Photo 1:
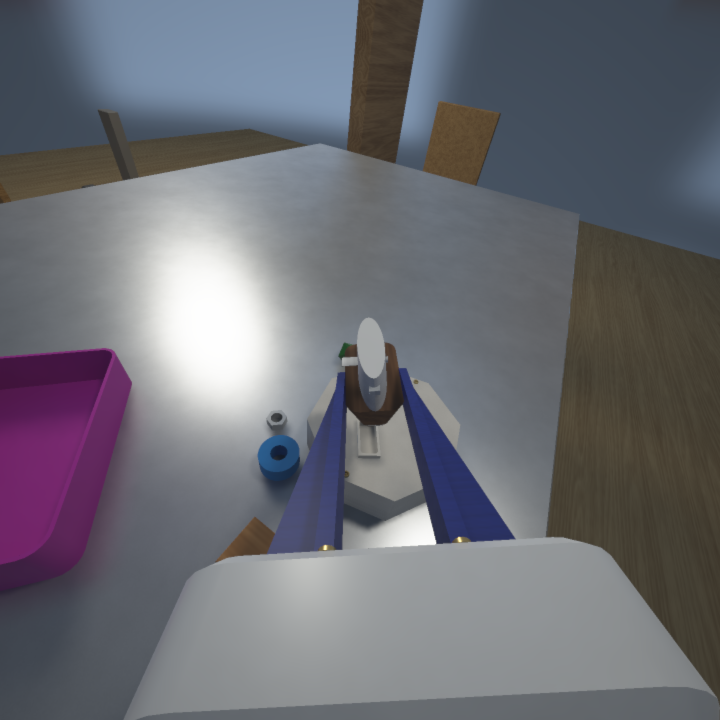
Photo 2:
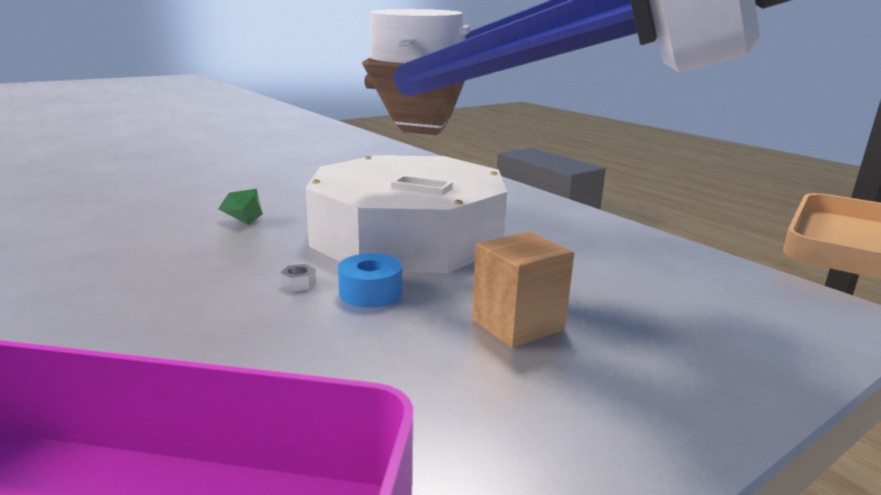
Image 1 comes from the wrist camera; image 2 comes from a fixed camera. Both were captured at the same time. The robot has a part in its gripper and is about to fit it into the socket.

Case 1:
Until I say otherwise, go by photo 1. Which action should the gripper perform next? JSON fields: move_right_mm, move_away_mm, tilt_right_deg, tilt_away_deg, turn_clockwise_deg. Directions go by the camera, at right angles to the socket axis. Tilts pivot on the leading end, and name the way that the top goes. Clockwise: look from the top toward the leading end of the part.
{"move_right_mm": 0.3, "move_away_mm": -0.1, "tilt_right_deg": 10, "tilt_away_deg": 3, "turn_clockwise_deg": 0}
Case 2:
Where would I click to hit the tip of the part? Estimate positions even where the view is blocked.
(373, 412)
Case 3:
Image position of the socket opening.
(368, 436)
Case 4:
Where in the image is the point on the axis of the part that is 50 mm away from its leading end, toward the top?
(371, 363)
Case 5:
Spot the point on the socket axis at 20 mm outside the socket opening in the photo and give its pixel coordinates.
(372, 421)
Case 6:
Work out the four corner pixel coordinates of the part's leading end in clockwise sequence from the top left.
(366, 400), (379, 399), (382, 425), (368, 426)
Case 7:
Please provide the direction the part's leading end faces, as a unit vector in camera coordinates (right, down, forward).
[0.06, 0.71, 0.70]
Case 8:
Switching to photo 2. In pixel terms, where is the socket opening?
(422, 181)
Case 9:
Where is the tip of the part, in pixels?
(422, 130)
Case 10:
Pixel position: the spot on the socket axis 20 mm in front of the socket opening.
(422, 148)
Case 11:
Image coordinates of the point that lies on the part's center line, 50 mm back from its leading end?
(416, 41)
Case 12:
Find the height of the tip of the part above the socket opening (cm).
3.1 cm
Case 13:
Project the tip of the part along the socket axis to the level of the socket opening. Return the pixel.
(421, 181)
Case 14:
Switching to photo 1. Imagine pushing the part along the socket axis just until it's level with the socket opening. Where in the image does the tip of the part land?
(368, 435)
